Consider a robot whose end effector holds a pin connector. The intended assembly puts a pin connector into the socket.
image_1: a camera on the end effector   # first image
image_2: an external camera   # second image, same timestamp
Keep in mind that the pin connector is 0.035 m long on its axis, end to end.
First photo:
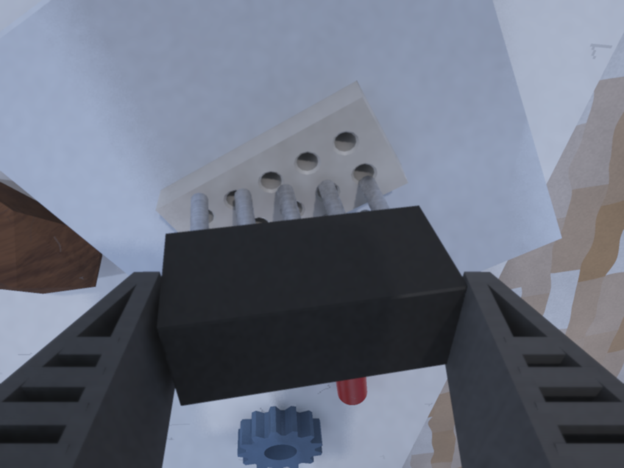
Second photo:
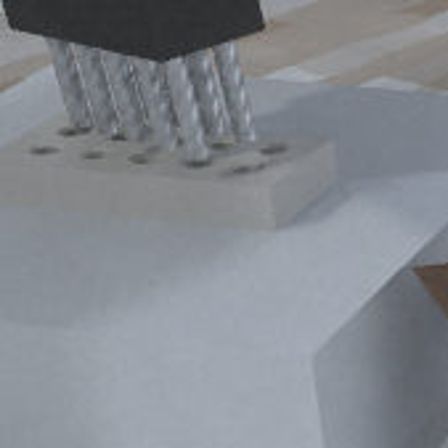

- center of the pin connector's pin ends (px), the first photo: x=286, y=208
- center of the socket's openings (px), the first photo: x=282, y=196
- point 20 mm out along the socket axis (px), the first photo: x=286, y=268
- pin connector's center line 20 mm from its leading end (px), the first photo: x=302, y=278
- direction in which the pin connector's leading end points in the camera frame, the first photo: [-0.17, -0.61, 0.77]
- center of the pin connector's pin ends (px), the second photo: x=162, y=131
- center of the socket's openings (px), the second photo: x=159, y=148
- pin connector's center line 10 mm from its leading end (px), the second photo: x=144, y=64
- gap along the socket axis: 2.1 mm
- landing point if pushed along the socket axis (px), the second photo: x=164, y=145
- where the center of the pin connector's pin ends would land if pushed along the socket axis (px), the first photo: x=285, y=201
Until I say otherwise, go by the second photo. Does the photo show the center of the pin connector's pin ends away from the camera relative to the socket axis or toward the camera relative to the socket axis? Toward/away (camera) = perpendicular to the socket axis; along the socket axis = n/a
away
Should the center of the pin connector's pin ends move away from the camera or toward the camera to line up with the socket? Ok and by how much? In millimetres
toward, 1.2 mm
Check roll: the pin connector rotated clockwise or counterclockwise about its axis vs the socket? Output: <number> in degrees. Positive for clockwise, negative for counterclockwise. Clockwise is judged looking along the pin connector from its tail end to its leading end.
+29
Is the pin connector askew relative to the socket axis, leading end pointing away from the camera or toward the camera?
toward
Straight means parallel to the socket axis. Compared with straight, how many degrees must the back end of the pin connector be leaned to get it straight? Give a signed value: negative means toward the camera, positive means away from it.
-4°
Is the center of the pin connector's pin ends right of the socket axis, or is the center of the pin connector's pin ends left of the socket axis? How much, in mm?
right, 0.9 mm
